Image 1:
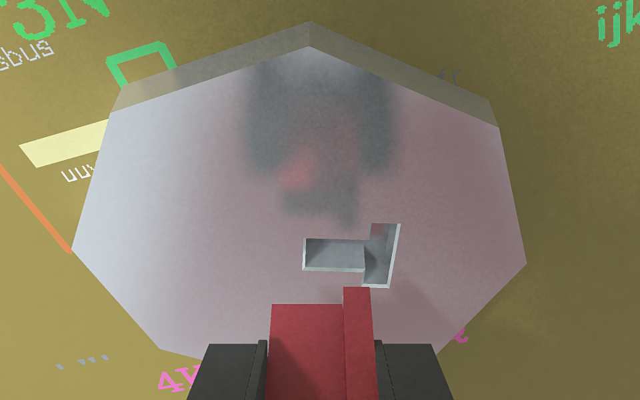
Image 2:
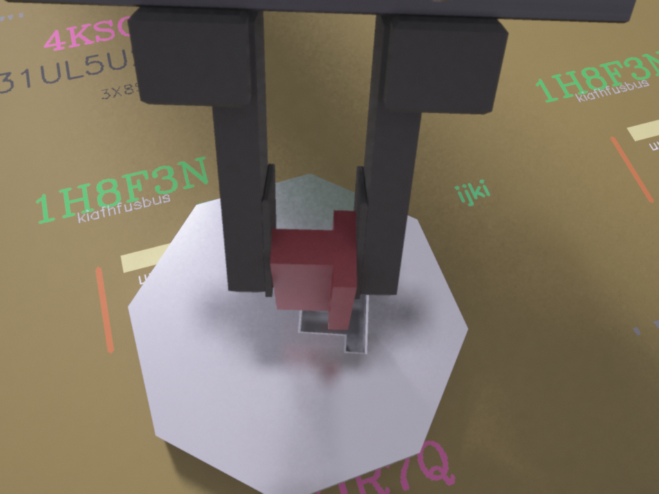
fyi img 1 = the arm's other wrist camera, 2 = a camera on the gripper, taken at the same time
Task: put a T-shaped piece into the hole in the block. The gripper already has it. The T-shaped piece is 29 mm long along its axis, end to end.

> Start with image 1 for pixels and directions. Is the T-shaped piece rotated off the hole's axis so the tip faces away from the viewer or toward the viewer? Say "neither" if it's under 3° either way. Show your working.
If it were straight, the T-shaped piece would be seen about 51° from end-on
It's seen about 51° from end-on
Its rear end leans 51 - 51 = 0°
Answer: neither

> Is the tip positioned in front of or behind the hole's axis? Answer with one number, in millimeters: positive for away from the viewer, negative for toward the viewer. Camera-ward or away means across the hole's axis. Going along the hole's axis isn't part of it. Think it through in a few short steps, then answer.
Image 1: tip at (320, 318), hole at (348, 256)
Image 2: tip at (312, 295), hole at (333, 318)
Let g be the gap along the axis, d the offset away from image 1's camera, and s the offset to the right in image 1
s ≈ -6.0 mm
In image 1 it looks 11.4 mm out along the axis: 0.72 g + 0.7 d + 0.02 s = 11.4
In image 2 it looks 5.1 mm out along the axis: 0.32 g - 0.94 d + 0.14 s = 5.1
Solving: g = 16.6 mm, d = -0.7 mm
Answer: -0.7

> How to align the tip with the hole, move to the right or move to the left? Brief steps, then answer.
Tip at (320, 318), hole at (348, 256)
Gap along the axis ≈ 16.8 mm
Pushed straight in, it lands at (320, 254)
Its miss has a component of 28.8 px to the left
Scale that way ≈ 4.77 px/mm
Offset = 28.8 / 4.77 = 6.0 mm
Answer: Right

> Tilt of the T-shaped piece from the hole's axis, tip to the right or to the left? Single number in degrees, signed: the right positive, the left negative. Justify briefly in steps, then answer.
Tip at (320, 318)
10 mm back along its center line: (320, 362)
If it were straight, that would be at (320, 362)
The difference has a component of 0.0 px to the right
At about 5.65 px/mm, that's 0.0 / 5.65 = 0.0 mm
Its rear end leans asin(0.0 / 10) = 0° that way
Answer: 0

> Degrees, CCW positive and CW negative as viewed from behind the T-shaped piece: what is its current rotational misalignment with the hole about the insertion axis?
3°

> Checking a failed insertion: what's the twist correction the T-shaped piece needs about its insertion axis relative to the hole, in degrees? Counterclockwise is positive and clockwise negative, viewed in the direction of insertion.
-3°

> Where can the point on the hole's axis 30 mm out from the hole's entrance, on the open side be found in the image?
(354, 380)

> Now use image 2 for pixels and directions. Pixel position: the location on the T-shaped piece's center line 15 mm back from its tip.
(313, 272)

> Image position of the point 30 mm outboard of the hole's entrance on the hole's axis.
(339, 278)

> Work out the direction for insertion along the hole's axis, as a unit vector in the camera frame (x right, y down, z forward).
[-0.03, 0.42, 0.91]

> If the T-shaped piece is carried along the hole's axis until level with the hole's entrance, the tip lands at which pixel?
(312, 316)

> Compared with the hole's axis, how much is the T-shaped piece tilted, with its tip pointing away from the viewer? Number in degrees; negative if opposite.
0
